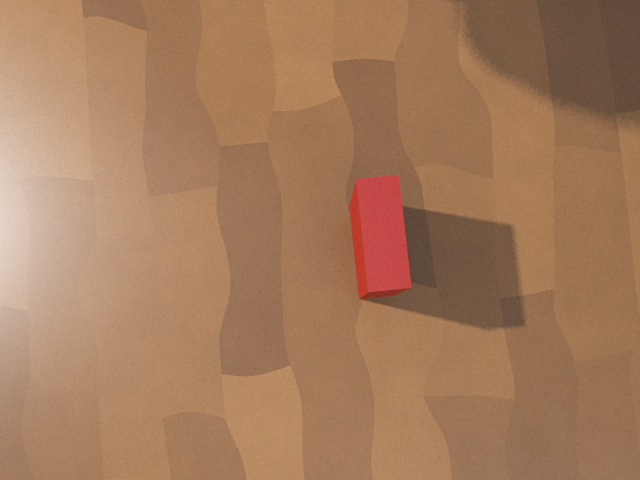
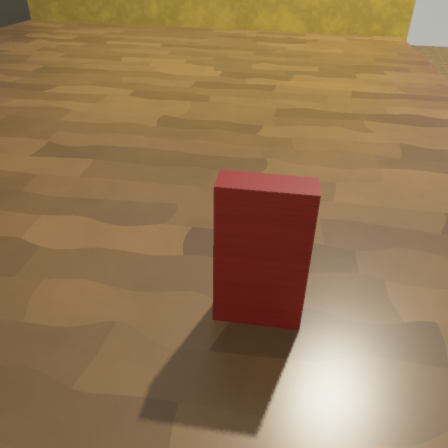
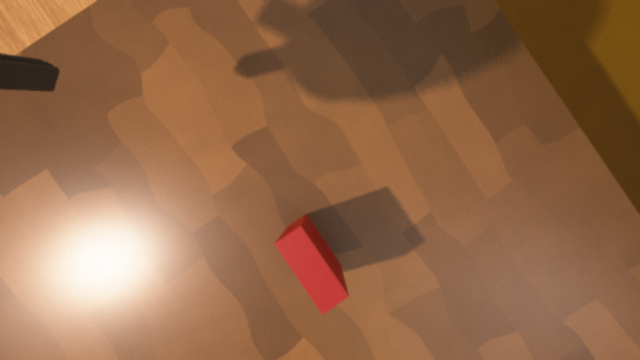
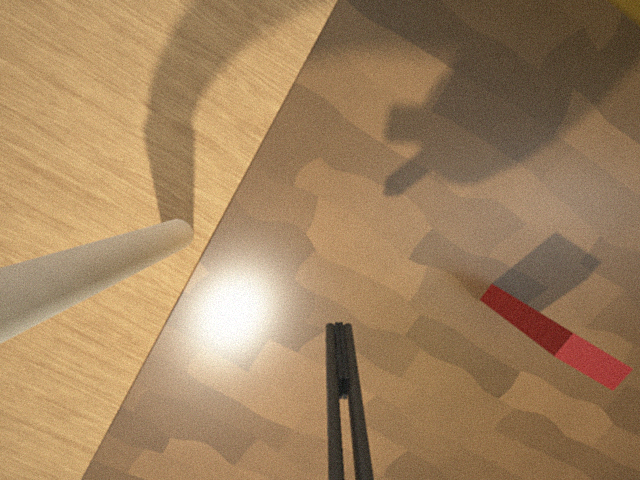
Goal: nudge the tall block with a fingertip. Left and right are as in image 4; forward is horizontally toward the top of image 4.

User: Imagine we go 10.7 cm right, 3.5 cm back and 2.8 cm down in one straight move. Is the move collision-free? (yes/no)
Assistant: yes
